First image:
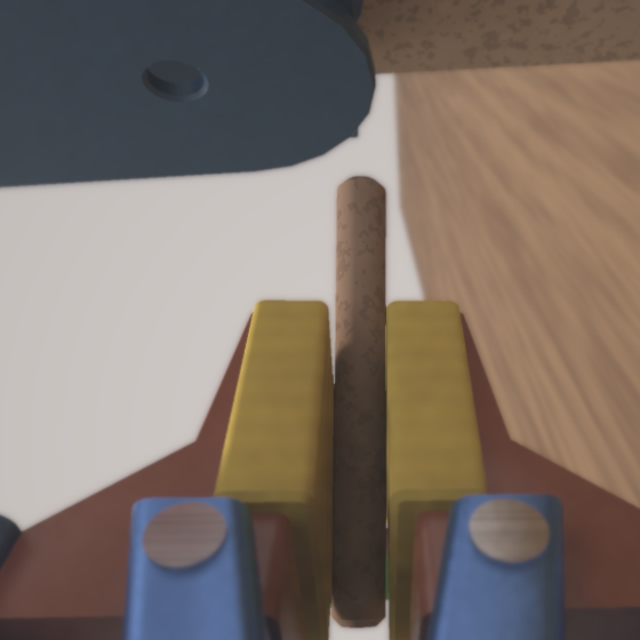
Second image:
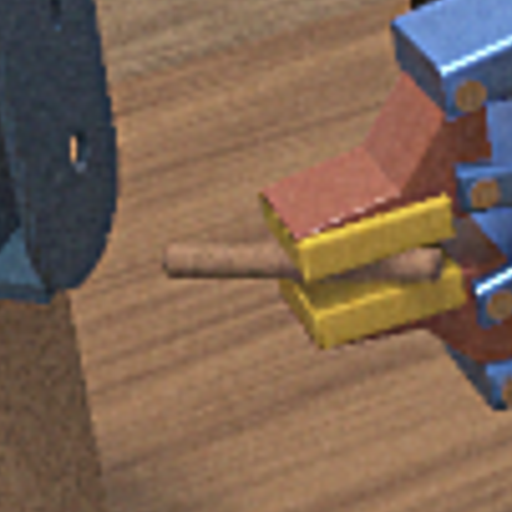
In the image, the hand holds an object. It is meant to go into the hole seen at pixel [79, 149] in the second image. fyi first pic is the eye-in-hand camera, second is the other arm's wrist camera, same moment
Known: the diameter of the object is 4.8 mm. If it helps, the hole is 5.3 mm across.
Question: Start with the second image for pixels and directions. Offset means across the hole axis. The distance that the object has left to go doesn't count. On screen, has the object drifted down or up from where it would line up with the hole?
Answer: Down
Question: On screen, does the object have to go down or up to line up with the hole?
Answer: Up
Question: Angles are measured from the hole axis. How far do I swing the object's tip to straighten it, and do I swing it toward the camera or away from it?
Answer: 3°, toward the camera
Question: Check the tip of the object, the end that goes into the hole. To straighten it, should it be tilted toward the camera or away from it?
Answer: Toward the camera
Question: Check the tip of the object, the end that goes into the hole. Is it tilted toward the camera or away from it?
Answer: Away from it
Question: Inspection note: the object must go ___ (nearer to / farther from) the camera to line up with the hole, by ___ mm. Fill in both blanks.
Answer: Nearer to, 8 mm
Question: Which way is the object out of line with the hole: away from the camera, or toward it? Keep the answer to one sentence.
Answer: It is out of line away from the camera.
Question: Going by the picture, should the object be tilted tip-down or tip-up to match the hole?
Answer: tip-up
